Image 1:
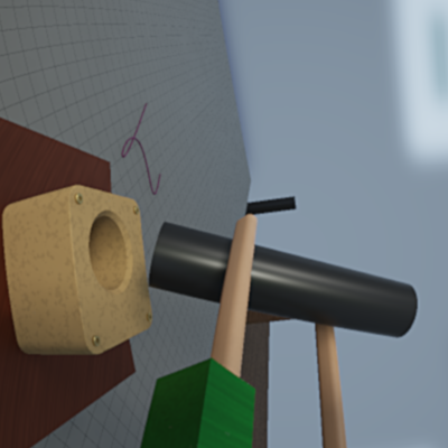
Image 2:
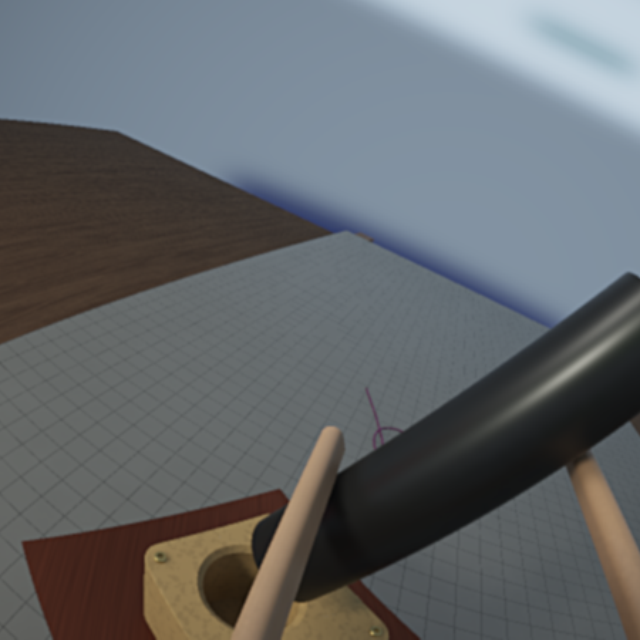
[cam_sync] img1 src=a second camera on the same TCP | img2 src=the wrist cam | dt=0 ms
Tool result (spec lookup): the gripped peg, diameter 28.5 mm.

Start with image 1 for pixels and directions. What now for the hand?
Tilt the gripped peg's rear end 21.6° toward the top of the picture and 17.6° toward the viewer, pivoting on its tip. Move the gripped peg 3 mm toward the top of the picture and 7 mm toward the viewer. Then slide it straight in.
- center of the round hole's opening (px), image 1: (112, 252)
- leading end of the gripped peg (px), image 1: (156, 254)
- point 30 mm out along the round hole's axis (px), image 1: (176, 242)
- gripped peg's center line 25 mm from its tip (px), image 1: (213, 268)
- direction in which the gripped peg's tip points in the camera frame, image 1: [-0.94, -0.24, -0.25]
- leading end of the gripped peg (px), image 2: (289, 558)
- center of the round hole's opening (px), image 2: (252, 588)
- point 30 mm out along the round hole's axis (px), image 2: (272, 533)
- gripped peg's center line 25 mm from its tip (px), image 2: (349, 527)
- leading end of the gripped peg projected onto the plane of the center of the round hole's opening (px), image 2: (277, 588)
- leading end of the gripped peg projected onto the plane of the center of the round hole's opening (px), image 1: (122, 258)
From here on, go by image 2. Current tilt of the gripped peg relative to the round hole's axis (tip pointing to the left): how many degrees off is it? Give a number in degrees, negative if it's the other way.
27.5
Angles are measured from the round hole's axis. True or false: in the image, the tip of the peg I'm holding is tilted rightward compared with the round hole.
False
